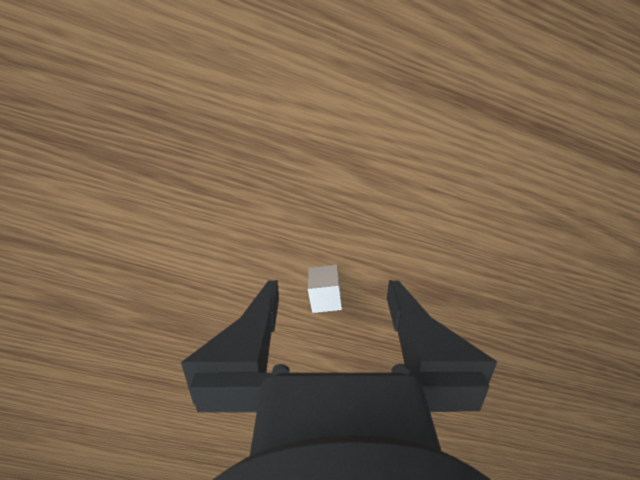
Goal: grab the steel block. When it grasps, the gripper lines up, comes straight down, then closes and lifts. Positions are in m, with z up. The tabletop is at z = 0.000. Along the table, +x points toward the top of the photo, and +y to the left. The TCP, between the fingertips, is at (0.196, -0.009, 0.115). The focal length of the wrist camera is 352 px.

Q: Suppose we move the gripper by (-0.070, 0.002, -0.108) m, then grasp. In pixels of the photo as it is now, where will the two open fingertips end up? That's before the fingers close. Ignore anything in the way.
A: (294, 273) and (353, 273)

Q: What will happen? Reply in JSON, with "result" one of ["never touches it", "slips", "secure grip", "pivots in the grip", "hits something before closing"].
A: {"result": "secure grip"}

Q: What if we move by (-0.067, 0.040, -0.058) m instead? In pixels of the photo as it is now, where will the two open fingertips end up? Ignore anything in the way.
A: (233, 313) and (303, 313)

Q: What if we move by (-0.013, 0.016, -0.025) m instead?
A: (252, 277) and (344, 277)
